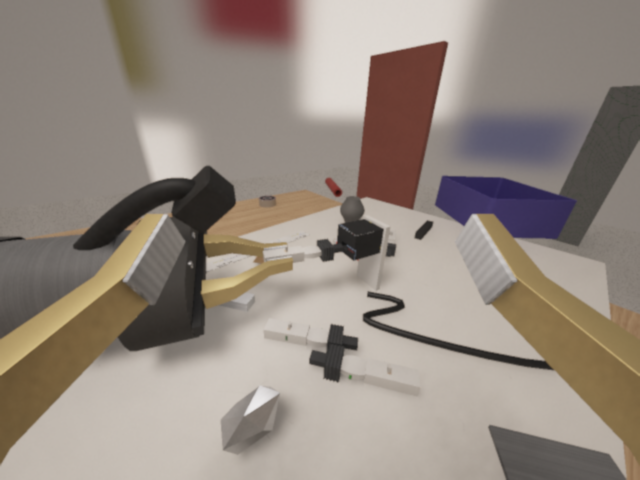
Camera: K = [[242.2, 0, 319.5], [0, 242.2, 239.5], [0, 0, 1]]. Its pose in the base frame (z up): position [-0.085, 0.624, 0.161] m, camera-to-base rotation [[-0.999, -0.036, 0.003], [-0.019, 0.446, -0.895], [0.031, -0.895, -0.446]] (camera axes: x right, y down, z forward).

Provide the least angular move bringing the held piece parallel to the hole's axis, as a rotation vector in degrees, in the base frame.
[0, 0, 10]
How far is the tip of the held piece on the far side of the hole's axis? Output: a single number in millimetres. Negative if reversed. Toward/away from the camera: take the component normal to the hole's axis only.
2.6
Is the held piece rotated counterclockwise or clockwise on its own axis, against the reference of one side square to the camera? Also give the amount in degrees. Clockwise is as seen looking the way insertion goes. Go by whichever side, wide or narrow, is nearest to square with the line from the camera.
Can't tell exactly from this view: somewhere between 66 degrees clockwise and 16 degrees clockwise. A closer look or another angle would help.
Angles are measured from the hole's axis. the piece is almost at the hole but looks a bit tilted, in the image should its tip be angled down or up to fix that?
its tip should be angled up.
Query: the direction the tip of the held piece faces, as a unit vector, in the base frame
[-0.94, -0.35, 0.00]
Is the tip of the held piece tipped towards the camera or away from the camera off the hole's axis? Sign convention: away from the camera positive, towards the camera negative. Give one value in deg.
-9
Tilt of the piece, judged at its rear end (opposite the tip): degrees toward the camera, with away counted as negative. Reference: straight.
-9°
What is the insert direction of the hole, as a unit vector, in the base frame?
[-0.86, -0.51, 0.00]
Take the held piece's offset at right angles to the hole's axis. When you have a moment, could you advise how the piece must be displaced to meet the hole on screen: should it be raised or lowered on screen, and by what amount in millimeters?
Raised, 1.6 mm
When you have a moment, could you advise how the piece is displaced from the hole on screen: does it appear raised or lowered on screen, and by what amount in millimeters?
Lowered, 1.6 mm
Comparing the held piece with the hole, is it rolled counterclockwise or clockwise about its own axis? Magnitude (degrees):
Unclear from this view: somewhere between 36 degrees clockwise and 15 degrees counterclockwise. I'd look again from closer, or from another side.
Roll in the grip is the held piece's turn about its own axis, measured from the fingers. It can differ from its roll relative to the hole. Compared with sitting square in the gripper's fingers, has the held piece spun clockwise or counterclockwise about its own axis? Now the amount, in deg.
Hard to tell from this view: somewhere between 2 degrees clockwise and 48 degrees counterclockwise. A closer look or another angle would help.
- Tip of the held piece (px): [342, 247]
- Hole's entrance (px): [344, 245]
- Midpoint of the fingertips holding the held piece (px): [289, 255]
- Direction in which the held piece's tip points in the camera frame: [0.94, -0.12, 0.31]
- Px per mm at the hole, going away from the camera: 0.6
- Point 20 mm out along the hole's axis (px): [326, 249]
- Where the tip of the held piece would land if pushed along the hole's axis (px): [343, 247]
